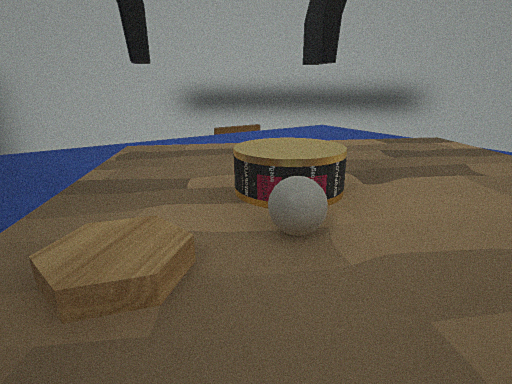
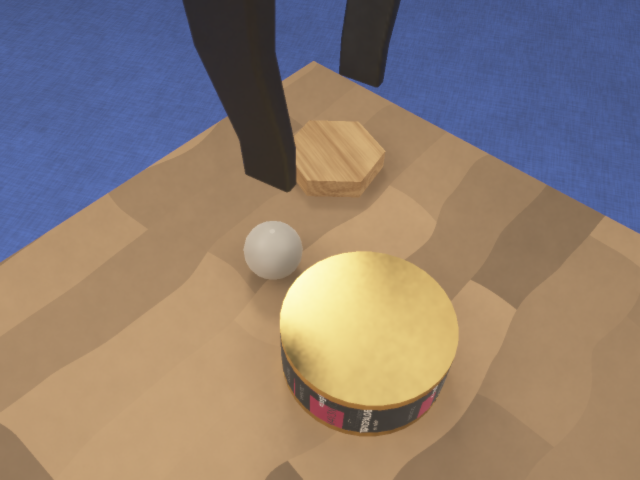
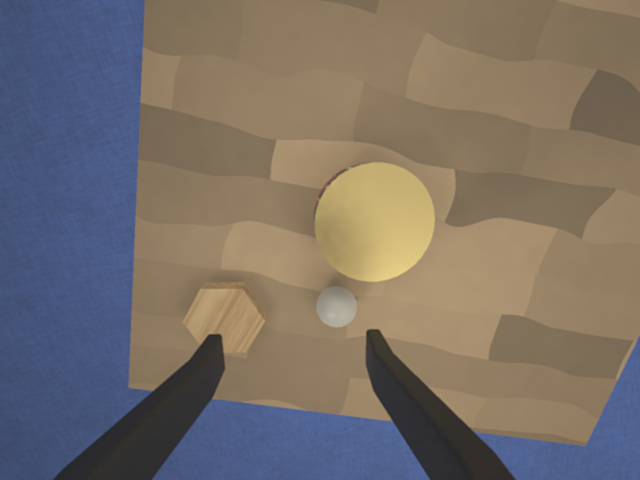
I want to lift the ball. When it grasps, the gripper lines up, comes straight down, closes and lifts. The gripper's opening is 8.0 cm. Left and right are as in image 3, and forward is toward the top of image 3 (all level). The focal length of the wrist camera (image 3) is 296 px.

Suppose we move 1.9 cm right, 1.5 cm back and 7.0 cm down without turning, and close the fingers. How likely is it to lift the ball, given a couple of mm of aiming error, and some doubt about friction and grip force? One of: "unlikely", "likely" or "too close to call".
too close to call
